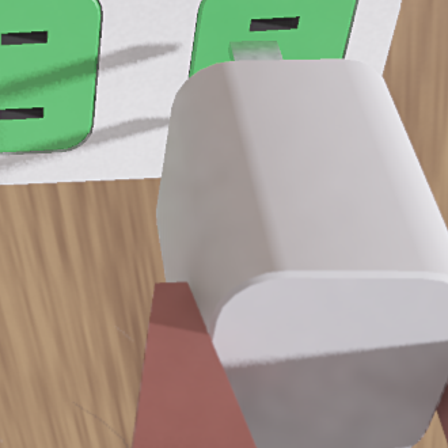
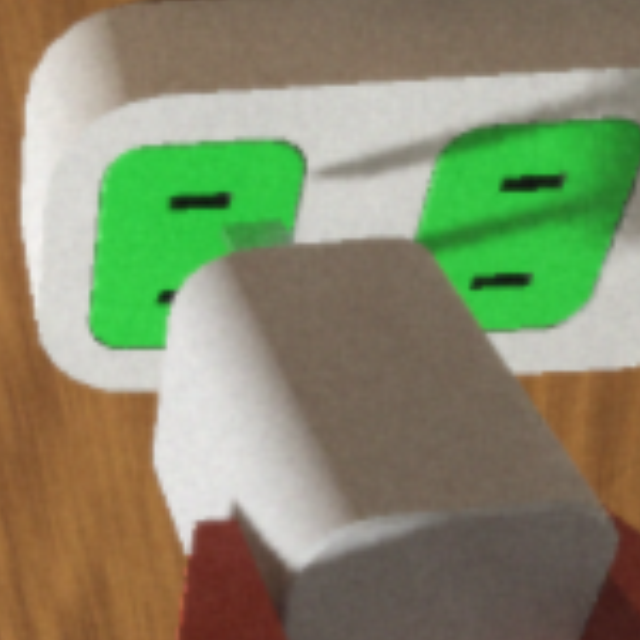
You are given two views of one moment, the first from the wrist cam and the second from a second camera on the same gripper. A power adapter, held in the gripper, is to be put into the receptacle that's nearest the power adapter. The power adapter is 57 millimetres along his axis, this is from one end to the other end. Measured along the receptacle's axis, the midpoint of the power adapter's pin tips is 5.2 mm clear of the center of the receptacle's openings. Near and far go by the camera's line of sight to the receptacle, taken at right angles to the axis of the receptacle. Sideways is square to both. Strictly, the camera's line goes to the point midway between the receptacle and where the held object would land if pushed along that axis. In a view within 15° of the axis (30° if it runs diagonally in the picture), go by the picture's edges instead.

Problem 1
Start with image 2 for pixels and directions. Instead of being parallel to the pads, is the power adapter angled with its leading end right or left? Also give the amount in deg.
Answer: Left, 4°
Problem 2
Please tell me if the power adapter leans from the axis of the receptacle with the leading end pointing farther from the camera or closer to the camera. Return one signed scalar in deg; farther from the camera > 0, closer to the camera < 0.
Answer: +1
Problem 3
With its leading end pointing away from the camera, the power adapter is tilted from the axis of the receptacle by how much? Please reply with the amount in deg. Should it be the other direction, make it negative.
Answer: +1
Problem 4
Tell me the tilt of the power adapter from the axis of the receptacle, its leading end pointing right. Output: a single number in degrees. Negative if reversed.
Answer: -5
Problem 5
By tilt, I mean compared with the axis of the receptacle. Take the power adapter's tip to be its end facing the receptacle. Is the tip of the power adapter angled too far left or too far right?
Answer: Too far left
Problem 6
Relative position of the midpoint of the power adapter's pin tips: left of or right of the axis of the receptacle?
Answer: Right
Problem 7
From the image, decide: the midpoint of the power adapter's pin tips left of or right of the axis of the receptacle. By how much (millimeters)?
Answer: Right, 4.1 mm
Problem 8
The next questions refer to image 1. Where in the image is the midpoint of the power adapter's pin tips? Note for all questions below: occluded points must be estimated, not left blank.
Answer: (244, 83)
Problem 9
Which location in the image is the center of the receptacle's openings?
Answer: (266, 63)
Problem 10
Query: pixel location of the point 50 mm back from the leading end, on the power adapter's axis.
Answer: (311, 331)
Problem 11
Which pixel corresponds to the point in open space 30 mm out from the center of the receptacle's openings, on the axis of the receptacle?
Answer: (325, 183)
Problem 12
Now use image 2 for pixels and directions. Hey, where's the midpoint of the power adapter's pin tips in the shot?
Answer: (241, 276)
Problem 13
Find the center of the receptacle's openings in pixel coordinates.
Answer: (193, 250)
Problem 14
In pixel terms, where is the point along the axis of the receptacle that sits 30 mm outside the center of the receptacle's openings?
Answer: (244, 424)
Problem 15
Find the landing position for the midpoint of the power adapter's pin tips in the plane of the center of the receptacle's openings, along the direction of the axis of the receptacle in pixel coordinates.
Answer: (232, 249)
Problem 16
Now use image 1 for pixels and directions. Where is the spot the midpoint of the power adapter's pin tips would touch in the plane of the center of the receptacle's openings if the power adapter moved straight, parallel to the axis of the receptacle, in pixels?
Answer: (235, 64)
